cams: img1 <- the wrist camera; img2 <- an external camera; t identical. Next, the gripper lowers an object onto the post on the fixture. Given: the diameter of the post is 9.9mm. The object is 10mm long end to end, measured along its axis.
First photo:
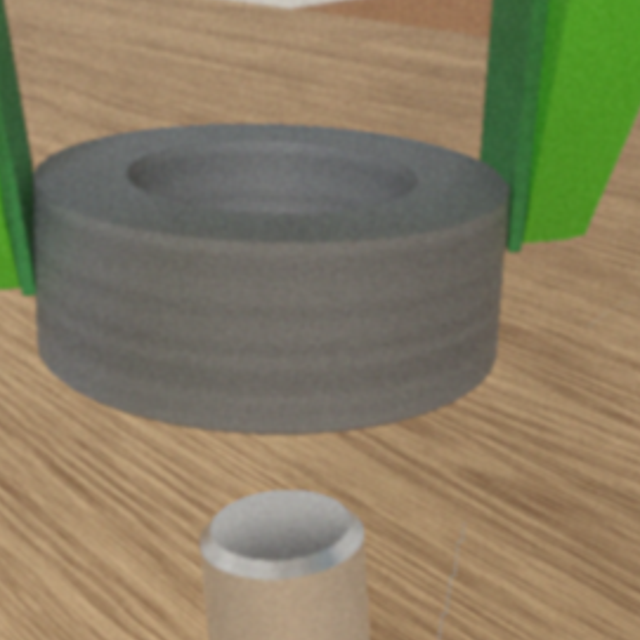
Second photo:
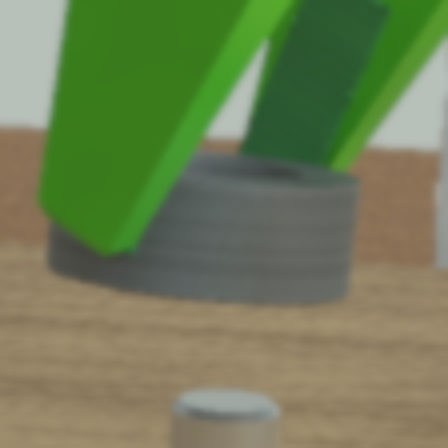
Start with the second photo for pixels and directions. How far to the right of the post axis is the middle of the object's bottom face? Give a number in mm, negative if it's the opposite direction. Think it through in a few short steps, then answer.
Lower end at (197, 281), post at (226, 400)
Gap along the axis ≈ 10.3 mm
Pushed straight on, it lands at (191, 392)
Its miss has a component of 35.2 px to the left
Scale that way ≈ 11.05 px/mm
Offset = 35.2 / 11.05 = 3.2 mm
So: -3.2
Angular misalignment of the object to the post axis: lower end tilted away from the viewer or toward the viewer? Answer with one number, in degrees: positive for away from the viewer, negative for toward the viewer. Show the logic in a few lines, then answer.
Lower end at (197, 281)
10 mm back along its center line: (208, 170)
If it were straight, that would be at (202, 171)
The difference has a component of 1.7 px away from the viewer
At about 2.06 px/mm, that's 1.7 / 2.06 = 0.8 mm
Its tail end leans asin(0.8 / 10) = 5° that way, so its lower end points toward the viewer
So: -5
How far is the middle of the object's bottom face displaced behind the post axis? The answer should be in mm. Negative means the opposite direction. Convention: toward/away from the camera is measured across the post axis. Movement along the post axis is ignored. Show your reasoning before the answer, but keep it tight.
The second photo: lower end at (197, 281), post at (226, 400)
The first photo: lower end at (267, 340), post at (280, 523)
Let g be the gap along the axis, d the offset away from the second photo's camera, and s the offset to the right in the second photo
s ≈ -3.2 mm
In the second photo it looks 10.5 mm out along the axis: 0.97 g + 0.24 d = 10.5
In the first photo it looks 0.0 mm across the axis (right is positive): 0.82 d + 0.57 s = 0.0
Solving: g = 10.3 mm, d = 2.2 mm
So: 2.2
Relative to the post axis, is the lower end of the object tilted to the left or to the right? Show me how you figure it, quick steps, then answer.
Lower end at (197, 281)
10 mm back along its center line: (208, 170)
If it were straight, that would be at (202, 171)
The difference has a component of 5.1 px to the right
At about 11.21 px/mm, that's 5.1 / 11.21 = 0.5 mm
Its tail end leans asin(0.5 / 10) = 3° that way, so its lower end points to the left
So: left
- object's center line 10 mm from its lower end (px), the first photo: (272, 180)
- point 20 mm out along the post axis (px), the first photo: (257, 204)
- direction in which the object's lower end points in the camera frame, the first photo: [-0.03, 0.96, 0.27]
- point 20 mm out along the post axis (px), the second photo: (238, 180)
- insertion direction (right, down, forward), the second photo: [-0.05, 0.95, 0.31]
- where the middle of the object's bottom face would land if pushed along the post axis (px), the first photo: (278, 492)
